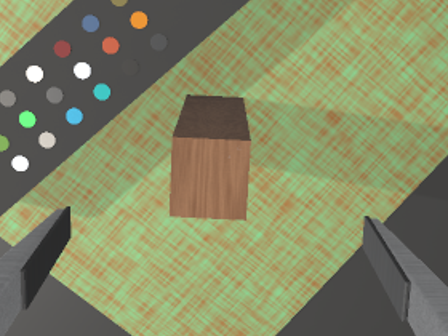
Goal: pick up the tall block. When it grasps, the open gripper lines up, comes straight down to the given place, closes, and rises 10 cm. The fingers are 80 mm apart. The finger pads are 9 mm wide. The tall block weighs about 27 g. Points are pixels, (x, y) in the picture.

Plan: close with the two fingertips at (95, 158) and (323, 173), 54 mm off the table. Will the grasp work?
Yes
